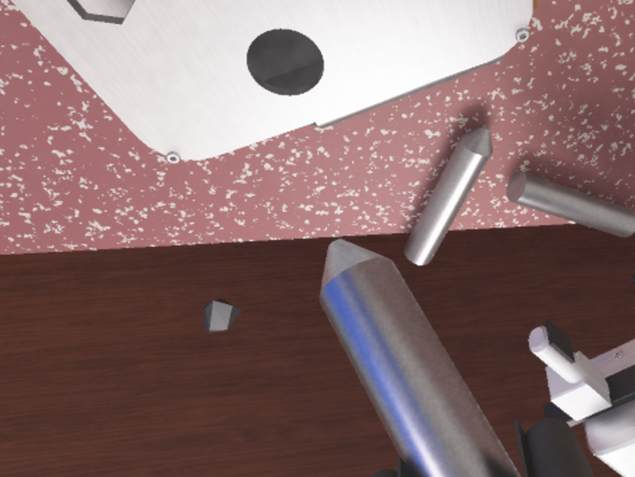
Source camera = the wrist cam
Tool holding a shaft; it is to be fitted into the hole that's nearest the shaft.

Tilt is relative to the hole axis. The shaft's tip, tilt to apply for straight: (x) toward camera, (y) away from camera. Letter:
y

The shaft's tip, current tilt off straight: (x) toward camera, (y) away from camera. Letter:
x

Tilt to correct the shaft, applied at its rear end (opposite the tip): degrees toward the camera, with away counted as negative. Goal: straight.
10°

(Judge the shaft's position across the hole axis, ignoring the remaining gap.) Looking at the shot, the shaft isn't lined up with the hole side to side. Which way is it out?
Right

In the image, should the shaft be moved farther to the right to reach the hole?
No

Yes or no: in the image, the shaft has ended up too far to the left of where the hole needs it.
No

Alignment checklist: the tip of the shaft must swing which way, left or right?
right
